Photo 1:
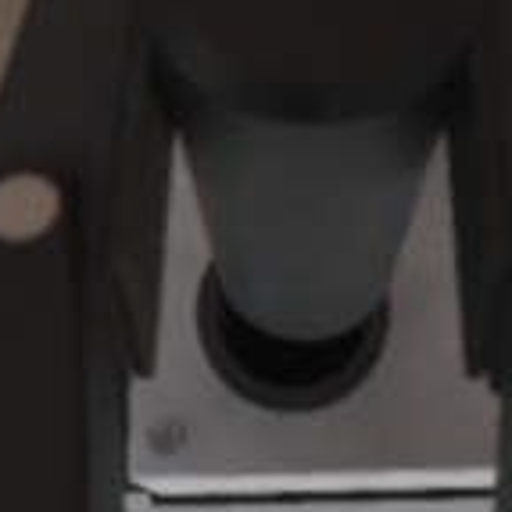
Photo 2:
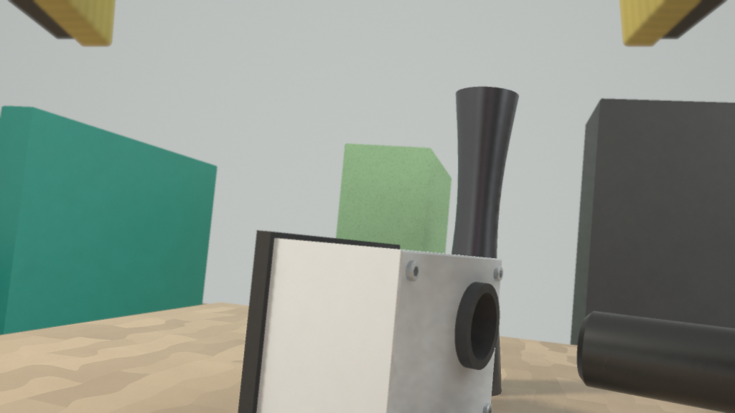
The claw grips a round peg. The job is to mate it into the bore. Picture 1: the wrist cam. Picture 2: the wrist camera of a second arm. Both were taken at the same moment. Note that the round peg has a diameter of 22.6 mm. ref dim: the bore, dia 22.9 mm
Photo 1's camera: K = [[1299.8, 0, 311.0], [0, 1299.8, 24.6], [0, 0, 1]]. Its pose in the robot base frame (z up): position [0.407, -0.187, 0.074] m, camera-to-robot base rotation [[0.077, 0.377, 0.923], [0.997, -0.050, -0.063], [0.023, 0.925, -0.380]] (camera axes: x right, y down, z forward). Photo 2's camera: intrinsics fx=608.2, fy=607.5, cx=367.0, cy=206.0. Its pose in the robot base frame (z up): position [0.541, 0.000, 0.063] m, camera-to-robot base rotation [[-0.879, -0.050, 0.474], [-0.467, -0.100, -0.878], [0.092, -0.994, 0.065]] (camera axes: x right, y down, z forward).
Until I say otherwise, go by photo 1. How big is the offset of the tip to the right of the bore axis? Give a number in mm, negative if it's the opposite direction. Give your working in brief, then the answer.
Tip at (305, 250), bore at (292, 309)
Gap along the axis ≈ 33.4 mm
Pushed straight in, it lands at (306, 299)
Its miss has a component of 13.2 px to the right
Scale that way ≈ 6.71 px/mm
Offset = 13.2 / 6.71 = 2.0 mm
Answer: 2.0
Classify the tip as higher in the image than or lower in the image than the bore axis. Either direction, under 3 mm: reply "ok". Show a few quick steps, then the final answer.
Tip at (305, 250), bore at (292, 309)
Gap along the axis ≈ 33.4 mm
Pushed straight in, it lands at (306, 299)
Its miss has a component of 9.5 px toward the top of the picture
Scale that way ≈ 6.75 px/mm
Offset = 9.5 / 6.75 = 1.4 mm
Answer: ok
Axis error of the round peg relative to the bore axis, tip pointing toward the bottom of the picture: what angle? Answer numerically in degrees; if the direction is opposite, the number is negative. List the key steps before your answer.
Tip at (305, 250)
50 mm back along its center line: (308, 131)
If it were straight, that would be at (303, 128)
The difference has a component of 3.1 px toward the bottom of the picture
At about 10.63 px/mm, that's 3.1 / 10.63 = 0.3 mm
Its rear end leans asin(0.3 / 50) = 0° that way
Answer: 0
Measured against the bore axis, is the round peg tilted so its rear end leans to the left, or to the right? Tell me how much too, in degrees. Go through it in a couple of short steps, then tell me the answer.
Tip at (305, 250)
50 mm back along its center line: (308, 131)
If it were straight, that would be at (303, 128)
The difference has a component of 5.1 px to the right
At about 11.13 px/mm, that's 5.1 / 11.13 = 0.5 mm
Its rear end leans asin(0.5 / 50) = 1° that way, so its tip points to the left
Answer: right, 1°
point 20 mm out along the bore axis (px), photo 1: (291, 282)
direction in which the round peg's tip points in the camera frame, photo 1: [-0.01, 0.37, 0.93]
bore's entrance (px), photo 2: (484, 326)
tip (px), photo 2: (584, 347)
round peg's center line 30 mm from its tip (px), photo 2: (695, 364)
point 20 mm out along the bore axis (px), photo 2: (543, 335)
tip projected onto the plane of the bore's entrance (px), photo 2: (481, 330)
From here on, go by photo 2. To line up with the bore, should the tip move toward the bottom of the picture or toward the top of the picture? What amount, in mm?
up, 1.6 mm
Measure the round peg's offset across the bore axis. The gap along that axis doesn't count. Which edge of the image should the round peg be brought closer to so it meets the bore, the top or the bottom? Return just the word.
top
